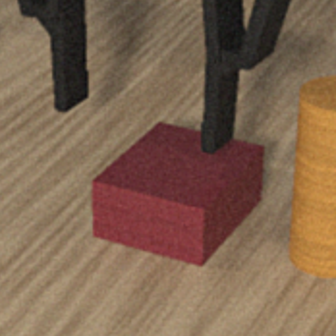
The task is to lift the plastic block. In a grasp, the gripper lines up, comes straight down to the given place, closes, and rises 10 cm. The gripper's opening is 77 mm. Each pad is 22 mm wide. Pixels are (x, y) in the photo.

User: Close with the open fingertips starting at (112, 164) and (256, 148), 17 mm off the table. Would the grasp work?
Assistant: No
